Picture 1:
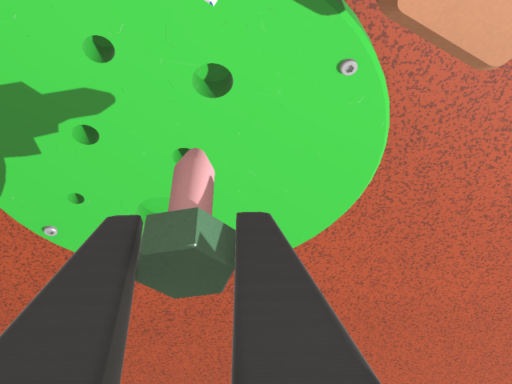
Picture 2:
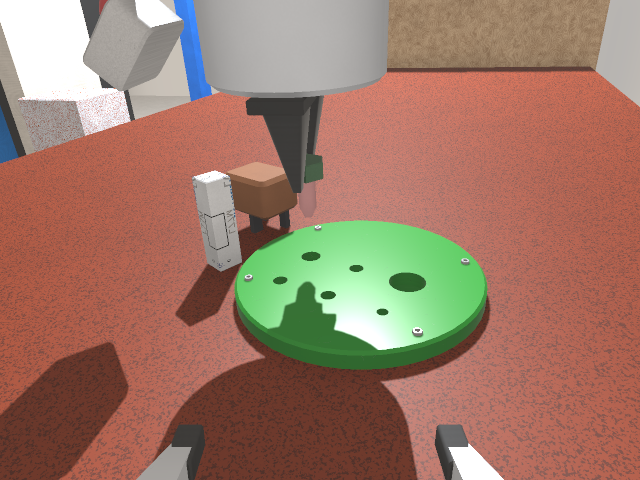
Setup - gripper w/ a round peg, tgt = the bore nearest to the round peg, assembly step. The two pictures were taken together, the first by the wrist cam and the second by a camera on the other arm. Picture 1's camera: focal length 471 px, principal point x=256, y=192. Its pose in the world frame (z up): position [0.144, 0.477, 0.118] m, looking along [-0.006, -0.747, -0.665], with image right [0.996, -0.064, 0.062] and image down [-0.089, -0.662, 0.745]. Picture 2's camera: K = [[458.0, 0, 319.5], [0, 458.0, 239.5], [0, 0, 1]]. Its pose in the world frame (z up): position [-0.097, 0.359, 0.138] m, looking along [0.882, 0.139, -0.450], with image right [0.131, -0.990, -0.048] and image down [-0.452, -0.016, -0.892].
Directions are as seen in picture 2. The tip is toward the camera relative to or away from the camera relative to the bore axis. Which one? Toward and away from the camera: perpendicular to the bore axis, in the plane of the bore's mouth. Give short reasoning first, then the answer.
Picture 2: tip at x=308, y=215, bore at x=310, y=256
Picture 1: tip at x=196, y=154, bore at x=212, y=81
Let g be the gap along the axis, d the offset away from picture 2's camera, and s the offset to the right in picture 2
s ≈ 0.1 mm
In picture 2 it looks 22.3 mm out along the axis: 0.88 g + 0.48 d = 22.3
In picture 1 it looks -3.9 mm across the axis (right is positive): 0.95 d + 0.31 s = -3.9
Solving: g = 27.6 mm, d = -4.1 mm
Answer: toward
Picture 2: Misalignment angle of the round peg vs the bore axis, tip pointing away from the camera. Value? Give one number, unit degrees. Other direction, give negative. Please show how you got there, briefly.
Tip at x=308, y=215
20 mm back along its center line: x=306, y=182
If it were straight, that would be at x=306, y=181
The difference has a component of 0.7 px toward the camera
At about 0.63 px/mm, that's 0.7 / 0.63 = 1.1 mm
Its back end leans asin(1.1 / 20) = 3° that way, so its tip points away from the camera
Answer: 3
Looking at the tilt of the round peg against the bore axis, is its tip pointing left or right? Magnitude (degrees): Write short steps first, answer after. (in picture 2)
Tip at x=308, y=215
20 mm back along its center line: x=306, y=182
If it were straight, that would be at x=306, y=181
The difference has a component of 0.2 px right
At about 1.89 px/mm, that's 0.2 / 1.89 = 0.1 mm
Its back end leans asin(0.1 / 20) = 0° that way
Answer: 0°
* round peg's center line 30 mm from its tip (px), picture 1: x=184, y=264
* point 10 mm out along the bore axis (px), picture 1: x=212, y=103
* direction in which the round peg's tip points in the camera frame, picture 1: [-0.01, -0.76, 0.65]
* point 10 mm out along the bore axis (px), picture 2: x=309, y=241
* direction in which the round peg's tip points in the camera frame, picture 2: [0.04, 0.87, 0.50]
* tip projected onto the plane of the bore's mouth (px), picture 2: x=311, y=259
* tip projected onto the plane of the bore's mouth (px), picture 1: x=198, y=85
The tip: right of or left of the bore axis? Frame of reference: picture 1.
left
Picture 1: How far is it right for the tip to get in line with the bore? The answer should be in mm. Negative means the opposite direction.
3.9
